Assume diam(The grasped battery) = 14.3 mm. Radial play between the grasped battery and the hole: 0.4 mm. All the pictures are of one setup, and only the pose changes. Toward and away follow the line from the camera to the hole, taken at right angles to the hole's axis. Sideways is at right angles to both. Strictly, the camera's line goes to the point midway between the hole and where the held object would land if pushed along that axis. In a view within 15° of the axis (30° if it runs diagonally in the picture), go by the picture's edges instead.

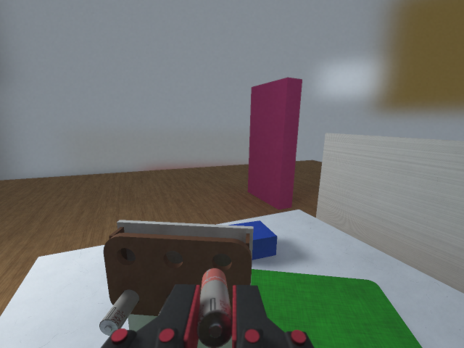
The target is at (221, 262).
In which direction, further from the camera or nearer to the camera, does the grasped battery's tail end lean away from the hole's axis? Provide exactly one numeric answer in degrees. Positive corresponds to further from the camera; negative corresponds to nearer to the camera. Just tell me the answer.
-19.5

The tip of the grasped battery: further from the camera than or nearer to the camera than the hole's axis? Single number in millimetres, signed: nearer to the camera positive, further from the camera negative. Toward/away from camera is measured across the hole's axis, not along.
9.3

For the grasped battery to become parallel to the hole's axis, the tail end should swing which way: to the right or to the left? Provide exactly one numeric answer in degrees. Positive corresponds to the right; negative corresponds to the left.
-6.1

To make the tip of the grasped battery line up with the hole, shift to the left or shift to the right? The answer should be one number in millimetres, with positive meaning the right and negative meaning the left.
2.3
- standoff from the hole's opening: 32.0 mm

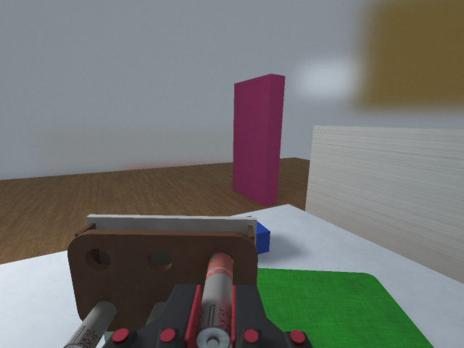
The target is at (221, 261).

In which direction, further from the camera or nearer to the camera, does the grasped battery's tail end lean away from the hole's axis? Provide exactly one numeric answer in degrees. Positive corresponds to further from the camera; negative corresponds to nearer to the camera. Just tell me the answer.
0.0

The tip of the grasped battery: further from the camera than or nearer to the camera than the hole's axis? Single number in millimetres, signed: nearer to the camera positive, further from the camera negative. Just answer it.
0.0

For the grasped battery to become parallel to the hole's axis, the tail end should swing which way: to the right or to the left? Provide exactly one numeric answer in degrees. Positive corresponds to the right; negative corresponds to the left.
0.0

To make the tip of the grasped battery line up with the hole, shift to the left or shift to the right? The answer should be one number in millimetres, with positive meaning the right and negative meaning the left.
0.0
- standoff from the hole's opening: 1.3 mm

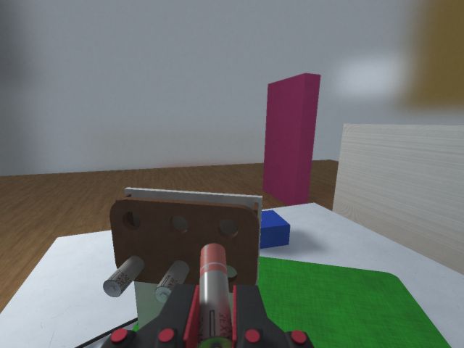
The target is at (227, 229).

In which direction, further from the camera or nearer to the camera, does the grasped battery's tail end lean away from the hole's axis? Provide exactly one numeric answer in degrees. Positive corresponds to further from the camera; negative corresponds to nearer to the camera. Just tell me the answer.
8.0

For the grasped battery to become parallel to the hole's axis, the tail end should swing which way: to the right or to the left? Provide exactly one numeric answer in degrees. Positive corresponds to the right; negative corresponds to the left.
-18.5

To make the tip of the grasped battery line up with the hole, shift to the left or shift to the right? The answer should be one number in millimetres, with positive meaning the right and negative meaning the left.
3.2
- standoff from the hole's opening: 30.7 mm

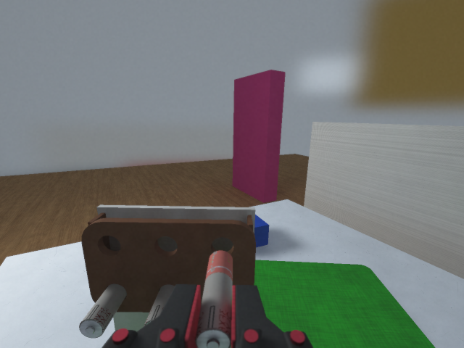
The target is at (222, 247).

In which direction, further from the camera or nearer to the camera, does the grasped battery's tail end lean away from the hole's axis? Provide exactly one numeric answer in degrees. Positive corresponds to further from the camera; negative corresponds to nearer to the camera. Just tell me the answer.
2.1

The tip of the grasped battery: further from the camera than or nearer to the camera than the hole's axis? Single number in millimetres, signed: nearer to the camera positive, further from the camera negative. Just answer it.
0.3

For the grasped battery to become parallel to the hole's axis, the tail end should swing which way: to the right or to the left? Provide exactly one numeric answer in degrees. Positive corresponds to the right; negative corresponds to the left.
-0.2
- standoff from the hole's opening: 14.6 mm

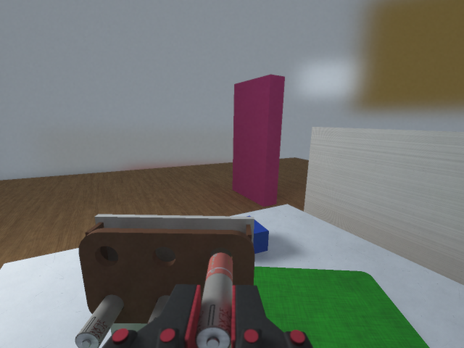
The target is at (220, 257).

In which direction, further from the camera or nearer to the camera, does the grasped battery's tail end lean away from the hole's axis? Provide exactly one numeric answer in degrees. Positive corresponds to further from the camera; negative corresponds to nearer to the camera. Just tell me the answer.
0.0

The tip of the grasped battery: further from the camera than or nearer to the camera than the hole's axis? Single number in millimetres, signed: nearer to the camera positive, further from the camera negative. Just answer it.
4.3

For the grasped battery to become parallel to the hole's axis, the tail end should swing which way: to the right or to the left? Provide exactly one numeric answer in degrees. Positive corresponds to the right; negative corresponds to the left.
0.0

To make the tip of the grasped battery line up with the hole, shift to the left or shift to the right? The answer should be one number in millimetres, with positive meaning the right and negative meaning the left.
-0.5
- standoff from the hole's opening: 11.6 mm

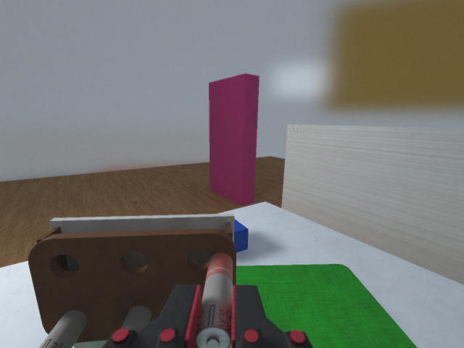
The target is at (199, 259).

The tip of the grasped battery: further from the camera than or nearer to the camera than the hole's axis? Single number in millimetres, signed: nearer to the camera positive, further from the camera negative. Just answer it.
-2.0

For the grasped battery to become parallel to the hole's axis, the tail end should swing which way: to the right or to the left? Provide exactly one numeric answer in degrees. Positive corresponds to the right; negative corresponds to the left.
6.0

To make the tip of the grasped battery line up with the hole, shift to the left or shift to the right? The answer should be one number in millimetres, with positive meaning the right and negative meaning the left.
-13.1
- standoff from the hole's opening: 0.8 mm
